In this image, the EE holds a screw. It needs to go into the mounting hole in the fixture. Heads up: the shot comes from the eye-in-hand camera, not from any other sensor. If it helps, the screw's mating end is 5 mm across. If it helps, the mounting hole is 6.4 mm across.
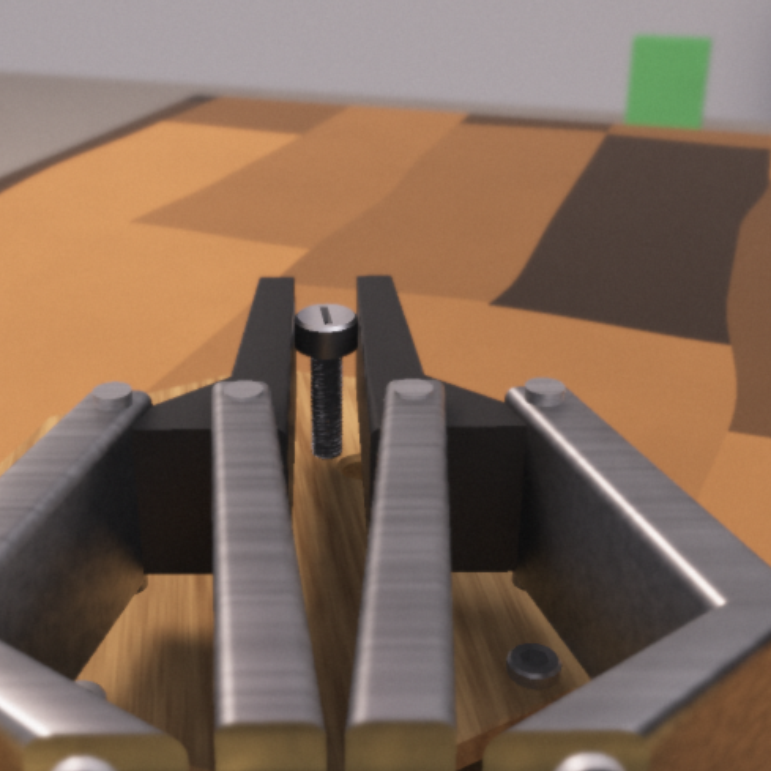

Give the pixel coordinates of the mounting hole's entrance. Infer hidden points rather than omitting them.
(362,466)
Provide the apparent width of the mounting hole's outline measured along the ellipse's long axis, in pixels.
40
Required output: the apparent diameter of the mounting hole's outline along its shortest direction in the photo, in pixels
20
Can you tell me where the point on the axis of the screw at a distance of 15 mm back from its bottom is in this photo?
(326,366)
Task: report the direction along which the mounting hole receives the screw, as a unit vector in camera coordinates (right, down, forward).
[0.01, 0.92, 0.40]
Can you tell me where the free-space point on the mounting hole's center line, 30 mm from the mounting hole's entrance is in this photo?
(363,288)
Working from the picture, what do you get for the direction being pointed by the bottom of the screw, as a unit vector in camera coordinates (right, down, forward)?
[0.01, 0.91, 0.42]
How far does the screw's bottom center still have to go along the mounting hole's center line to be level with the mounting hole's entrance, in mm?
2.4 mm
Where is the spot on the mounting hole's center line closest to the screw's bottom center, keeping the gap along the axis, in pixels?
(362,453)
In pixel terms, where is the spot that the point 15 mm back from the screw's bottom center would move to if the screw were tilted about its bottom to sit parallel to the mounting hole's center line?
(326,365)
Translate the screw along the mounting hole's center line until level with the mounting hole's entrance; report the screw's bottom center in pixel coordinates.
(327,465)
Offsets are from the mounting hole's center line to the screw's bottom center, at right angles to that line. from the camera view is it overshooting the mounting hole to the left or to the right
to the left
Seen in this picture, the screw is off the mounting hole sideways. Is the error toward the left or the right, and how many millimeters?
Toward the left, 5.6 mm
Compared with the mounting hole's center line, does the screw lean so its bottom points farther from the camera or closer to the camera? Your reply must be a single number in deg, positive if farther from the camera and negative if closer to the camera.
1.6
